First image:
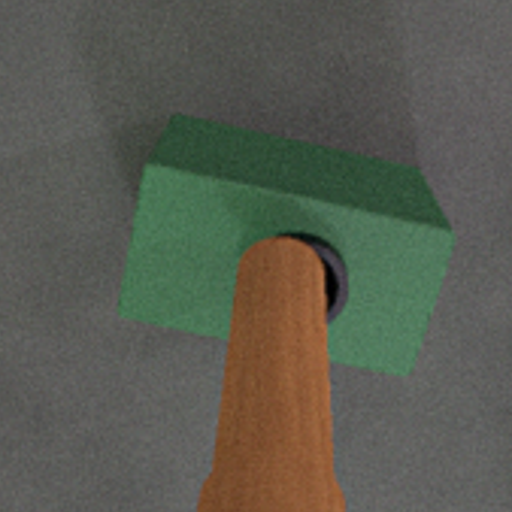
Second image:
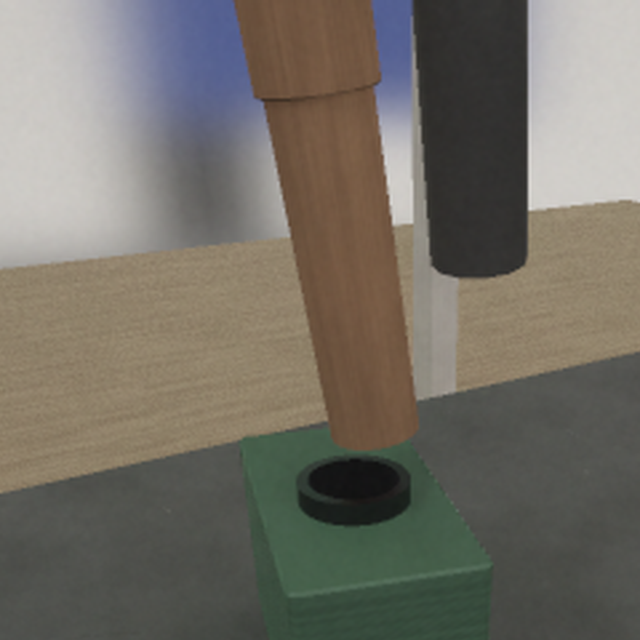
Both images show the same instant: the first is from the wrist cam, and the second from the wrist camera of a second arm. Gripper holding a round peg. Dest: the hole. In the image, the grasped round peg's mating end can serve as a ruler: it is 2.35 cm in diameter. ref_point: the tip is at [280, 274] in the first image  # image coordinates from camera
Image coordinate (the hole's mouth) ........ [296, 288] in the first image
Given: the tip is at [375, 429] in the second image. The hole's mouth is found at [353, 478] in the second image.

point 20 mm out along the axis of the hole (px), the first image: [298, 322]
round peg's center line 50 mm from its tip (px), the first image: [275, 402]
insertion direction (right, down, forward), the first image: [0.02, -0.33, 0.95]
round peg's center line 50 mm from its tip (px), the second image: [341, 227]
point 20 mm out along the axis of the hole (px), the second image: [350, 405]
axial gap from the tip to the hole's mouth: 10.0 mm
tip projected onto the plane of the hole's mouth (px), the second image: [376, 464]
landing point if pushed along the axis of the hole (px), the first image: [280, 259]

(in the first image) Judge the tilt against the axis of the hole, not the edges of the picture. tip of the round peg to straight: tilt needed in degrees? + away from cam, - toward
+7°

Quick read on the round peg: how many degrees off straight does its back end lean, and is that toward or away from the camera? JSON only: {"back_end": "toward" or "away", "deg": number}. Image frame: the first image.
{"back_end": "away", "deg": 7}

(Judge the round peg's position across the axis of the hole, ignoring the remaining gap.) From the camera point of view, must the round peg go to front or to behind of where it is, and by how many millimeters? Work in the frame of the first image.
To behind, 9.1 mm
